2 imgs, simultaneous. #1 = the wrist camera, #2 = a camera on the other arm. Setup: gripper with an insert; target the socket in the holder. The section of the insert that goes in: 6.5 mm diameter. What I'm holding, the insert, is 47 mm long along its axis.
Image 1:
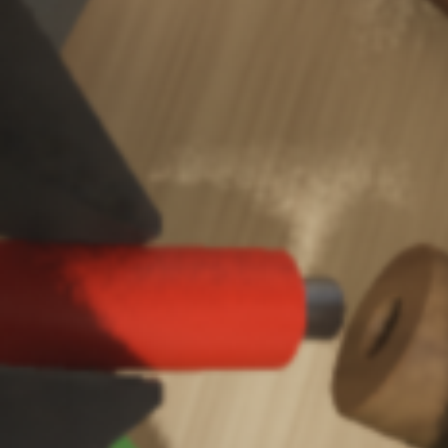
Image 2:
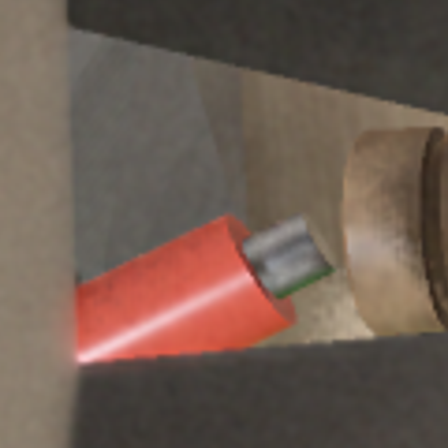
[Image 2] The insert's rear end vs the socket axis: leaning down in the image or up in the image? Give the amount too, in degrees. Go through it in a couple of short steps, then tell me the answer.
Tip at [319, 240]
20 mm back along its center line: [104, 347]
If it were straight, that would be at [86, 255]
The difference has a component of 92.5 px down in the image
At about 10.97 px/mm, that's 92.5 / 10.97 = 8.4 mm
Its rear end leans asin(8.4 / 20) = 25° that way, so its tip points up in the image
=> down, 25°
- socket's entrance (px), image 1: [380, 327]
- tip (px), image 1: [330, 309]
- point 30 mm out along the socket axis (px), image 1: [98, 187]
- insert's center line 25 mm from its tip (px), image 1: [73, 308]
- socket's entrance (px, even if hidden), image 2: [372, 233]
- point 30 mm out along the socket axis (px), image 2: [18, 255]
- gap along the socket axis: 5.0 mm
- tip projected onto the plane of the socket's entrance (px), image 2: [376, 237]
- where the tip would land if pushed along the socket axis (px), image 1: [373, 330]
